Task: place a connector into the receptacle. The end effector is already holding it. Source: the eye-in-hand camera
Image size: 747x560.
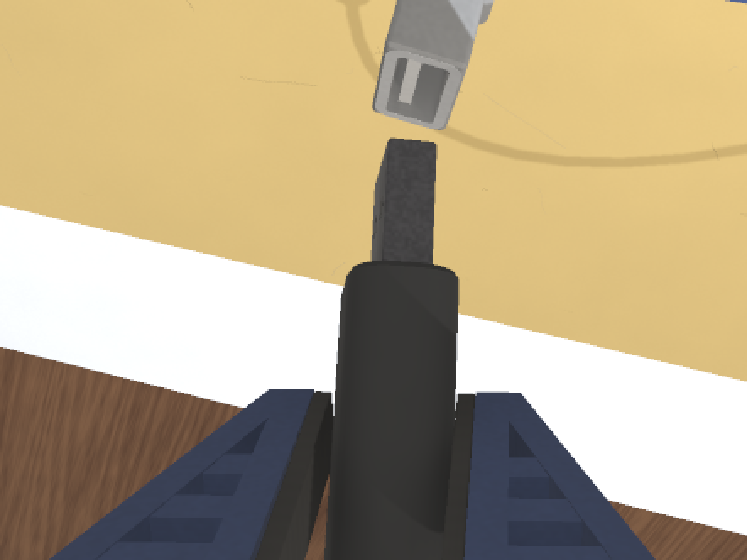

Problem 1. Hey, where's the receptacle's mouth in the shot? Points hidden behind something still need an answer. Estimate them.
(416, 91)
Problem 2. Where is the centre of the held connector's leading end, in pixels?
(404, 163)
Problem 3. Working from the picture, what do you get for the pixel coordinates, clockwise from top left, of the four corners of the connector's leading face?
(388, 136), (437, 141), (419, 187), (374, 183)
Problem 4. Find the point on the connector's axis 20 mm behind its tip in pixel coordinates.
(395, 368)
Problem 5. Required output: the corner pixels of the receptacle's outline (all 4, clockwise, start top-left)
(398, 55), (450, 70), (432, 124), (385, 110)
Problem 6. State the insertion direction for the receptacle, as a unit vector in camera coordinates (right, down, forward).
[0.20, -0.91, 0.35]
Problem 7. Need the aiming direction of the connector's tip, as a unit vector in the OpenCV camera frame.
[0.01, -0.95, 0.32]
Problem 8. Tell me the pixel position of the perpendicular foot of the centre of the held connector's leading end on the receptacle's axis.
(394, 173)
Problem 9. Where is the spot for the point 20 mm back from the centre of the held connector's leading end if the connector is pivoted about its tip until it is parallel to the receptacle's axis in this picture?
(351, 361)
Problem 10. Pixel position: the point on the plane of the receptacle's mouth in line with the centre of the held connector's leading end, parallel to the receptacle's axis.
(427, 79)
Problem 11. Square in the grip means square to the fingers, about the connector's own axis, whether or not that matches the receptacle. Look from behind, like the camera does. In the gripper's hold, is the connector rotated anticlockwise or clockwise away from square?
It's rotated clockwise by 12 degrees.
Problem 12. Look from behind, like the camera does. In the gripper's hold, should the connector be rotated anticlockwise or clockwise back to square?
It should be rotated anticlockwise by 12 degrees.
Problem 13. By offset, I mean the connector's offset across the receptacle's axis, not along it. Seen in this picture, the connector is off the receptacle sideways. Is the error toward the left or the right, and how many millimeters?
Toward the right, 0.8 mm
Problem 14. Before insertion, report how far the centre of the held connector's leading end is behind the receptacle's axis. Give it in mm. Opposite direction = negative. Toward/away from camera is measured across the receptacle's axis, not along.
-3.2
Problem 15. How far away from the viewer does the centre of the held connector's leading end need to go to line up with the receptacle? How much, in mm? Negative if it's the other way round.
3.2
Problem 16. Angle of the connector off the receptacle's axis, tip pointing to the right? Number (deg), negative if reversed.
-11
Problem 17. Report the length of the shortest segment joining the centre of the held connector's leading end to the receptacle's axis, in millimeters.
3.3 mm
